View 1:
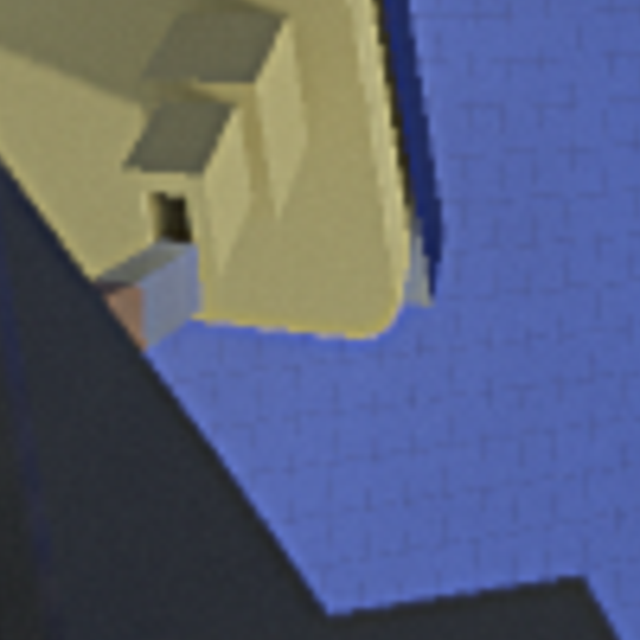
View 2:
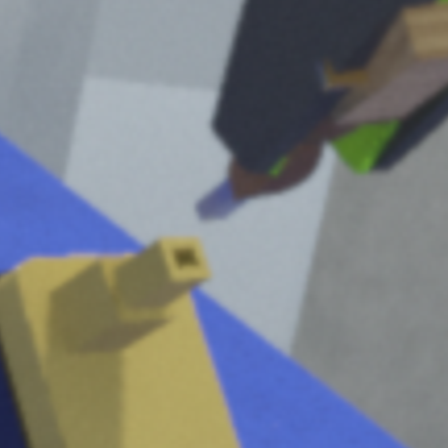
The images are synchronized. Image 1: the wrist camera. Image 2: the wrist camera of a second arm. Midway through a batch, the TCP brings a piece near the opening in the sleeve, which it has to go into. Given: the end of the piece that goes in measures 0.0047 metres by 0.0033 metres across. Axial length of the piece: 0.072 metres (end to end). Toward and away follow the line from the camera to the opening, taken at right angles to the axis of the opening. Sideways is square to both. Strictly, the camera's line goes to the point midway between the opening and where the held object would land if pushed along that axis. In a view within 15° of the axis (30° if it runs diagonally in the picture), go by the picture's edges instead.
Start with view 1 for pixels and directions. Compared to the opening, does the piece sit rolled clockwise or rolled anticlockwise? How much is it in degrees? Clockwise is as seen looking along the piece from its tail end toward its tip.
Unclear from this view: probably between 26 deg clockwise and 6 deg anticlockwise. A closer look or another angle would help.

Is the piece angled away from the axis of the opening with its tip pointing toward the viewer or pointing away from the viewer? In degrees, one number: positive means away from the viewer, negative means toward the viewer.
13

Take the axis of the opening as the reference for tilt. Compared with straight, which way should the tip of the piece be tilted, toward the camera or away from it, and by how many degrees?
Toward the camera, 13°

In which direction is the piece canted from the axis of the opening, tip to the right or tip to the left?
right

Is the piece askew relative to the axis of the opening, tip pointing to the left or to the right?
right

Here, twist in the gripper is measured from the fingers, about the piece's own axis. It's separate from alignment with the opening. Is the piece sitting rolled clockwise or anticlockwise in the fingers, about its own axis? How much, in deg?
Unclear from this view: probably between 7 deg clockwise and 25 deg anticlockwise. A closer look or another angle would help.

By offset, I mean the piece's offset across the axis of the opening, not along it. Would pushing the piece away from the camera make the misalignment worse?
No

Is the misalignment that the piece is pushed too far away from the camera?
No

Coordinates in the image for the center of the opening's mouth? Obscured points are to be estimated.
(168, 223)

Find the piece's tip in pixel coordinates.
(181, 274)

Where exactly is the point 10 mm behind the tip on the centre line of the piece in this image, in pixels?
(129, 307)

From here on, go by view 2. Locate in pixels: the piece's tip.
(208, 211)

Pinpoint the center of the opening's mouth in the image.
(186, 257)

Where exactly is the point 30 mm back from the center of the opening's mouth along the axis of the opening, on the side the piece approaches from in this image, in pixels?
(310, 177)

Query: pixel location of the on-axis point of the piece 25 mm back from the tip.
(278, 158)

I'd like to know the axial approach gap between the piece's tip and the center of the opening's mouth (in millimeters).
9

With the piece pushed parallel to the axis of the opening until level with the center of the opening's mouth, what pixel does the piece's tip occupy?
(172, 235)

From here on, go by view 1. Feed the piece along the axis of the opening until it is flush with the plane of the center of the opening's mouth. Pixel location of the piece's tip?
(210, 211)
